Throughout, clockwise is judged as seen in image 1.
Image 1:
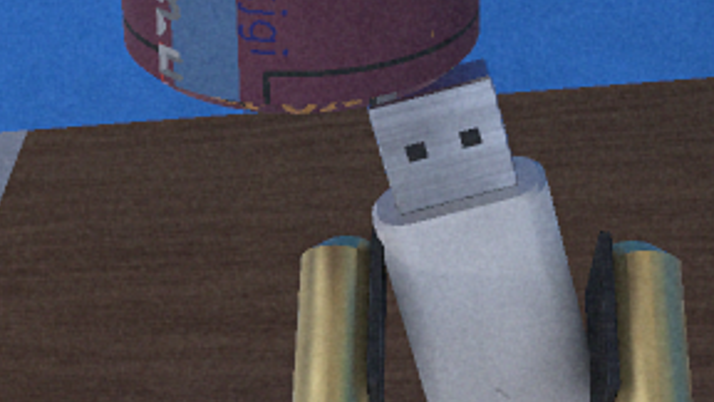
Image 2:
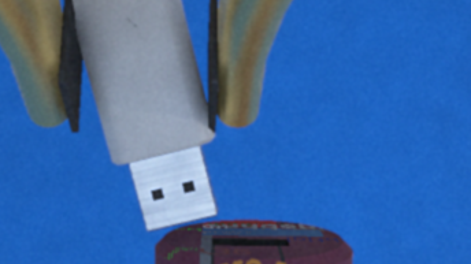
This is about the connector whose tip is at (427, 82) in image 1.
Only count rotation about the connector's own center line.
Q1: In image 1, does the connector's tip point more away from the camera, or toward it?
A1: toward
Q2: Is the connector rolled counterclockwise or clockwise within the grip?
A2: counterclockwise
